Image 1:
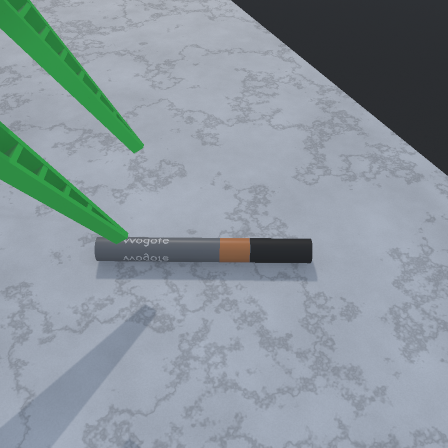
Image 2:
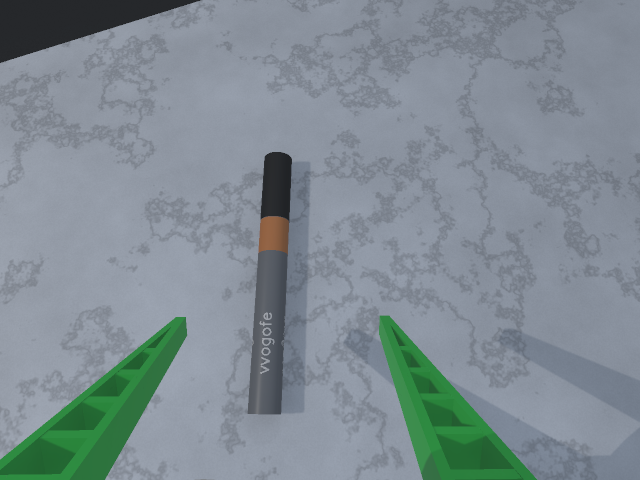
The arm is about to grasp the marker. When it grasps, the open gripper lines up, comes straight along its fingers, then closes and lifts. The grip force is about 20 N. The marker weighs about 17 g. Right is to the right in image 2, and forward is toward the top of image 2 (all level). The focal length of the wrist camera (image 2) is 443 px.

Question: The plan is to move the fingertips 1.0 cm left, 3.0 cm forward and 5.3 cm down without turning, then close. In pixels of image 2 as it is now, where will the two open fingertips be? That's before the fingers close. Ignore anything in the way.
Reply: [200, 283] and [342, 283]

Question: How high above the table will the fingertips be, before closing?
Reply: 1.7 cm

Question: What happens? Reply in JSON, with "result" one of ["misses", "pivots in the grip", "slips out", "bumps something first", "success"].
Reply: {"result": "slips out"}
